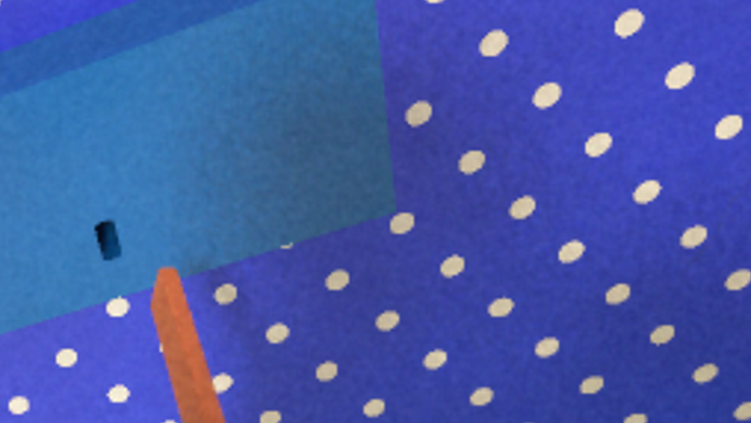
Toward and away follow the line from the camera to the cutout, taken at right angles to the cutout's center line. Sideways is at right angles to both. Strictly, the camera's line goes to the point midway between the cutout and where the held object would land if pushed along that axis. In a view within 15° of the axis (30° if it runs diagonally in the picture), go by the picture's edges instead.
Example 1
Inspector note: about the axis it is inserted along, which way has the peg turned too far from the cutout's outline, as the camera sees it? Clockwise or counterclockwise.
clockwise

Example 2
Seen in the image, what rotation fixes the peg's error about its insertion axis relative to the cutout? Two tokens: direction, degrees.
anticlockwise 22

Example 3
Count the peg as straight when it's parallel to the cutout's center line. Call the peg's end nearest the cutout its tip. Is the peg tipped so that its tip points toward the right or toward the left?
Its tip points toward the right.

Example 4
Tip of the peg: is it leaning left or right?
Right.

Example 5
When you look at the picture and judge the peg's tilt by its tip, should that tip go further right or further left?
The tip should go further left.

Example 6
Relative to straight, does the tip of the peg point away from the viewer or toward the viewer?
toward

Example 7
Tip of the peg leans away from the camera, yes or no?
No

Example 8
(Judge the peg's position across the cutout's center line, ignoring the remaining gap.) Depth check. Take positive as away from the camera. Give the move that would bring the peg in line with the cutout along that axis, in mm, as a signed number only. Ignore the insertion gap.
+10.2

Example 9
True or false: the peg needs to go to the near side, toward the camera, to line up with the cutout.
False

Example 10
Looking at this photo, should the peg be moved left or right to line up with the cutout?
It should be moved left.

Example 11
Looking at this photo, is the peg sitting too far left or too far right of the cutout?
It's sitting too far right.
